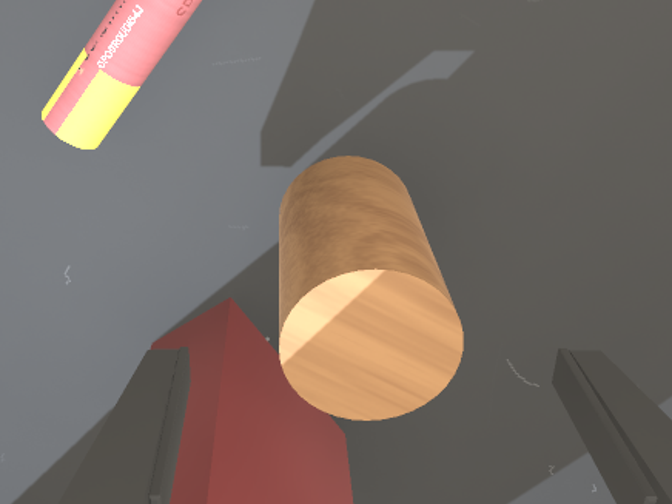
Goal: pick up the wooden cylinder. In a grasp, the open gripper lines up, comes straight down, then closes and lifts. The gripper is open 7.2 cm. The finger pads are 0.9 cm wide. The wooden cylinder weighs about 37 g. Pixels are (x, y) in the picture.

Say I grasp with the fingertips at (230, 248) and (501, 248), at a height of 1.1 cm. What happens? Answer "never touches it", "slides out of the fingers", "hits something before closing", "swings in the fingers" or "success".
success
